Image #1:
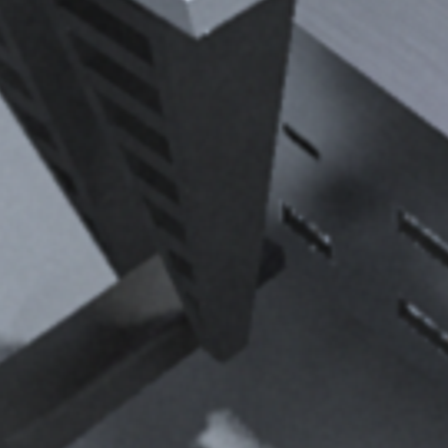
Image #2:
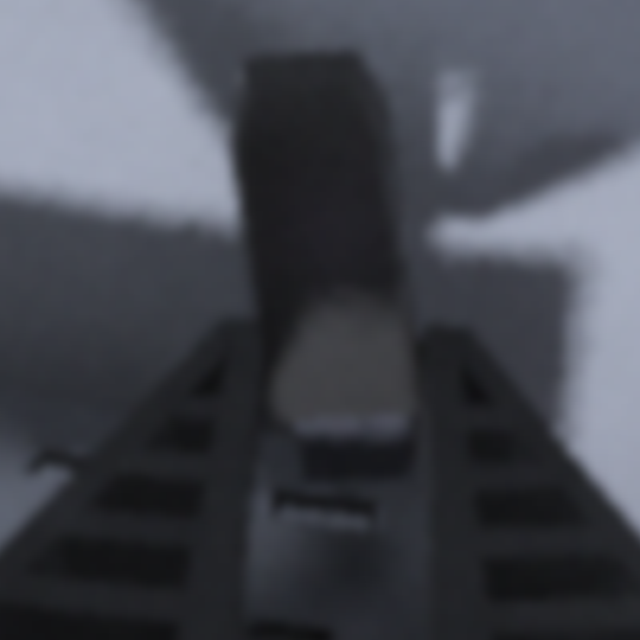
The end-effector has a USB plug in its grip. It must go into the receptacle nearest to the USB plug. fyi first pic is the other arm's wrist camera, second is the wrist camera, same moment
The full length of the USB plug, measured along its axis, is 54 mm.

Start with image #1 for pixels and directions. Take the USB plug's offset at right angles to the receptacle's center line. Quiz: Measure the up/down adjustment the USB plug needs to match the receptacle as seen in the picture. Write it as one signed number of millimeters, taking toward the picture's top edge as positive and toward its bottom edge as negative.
-3 mm
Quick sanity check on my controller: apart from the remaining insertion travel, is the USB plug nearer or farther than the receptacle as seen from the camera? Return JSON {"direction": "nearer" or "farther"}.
{"direction": "farther"}
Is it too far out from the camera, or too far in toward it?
Too far out from the camera, 3 mm.
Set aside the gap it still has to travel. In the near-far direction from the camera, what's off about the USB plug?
It's too far from the camera.
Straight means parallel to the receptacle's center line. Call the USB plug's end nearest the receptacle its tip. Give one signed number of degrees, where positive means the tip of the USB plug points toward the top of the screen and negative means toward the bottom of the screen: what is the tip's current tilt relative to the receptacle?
2.8
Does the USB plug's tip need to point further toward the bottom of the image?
Yes
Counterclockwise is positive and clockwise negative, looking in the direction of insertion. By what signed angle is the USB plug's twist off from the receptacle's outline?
+7.8°
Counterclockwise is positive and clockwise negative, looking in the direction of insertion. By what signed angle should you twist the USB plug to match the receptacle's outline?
-7.8°
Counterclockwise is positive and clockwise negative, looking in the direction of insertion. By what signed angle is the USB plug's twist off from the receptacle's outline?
+7.8°
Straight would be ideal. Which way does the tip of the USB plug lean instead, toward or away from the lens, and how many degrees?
Away from the lens, 7.1°
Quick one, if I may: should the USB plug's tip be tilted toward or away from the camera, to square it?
Toward
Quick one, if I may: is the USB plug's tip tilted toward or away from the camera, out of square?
Away
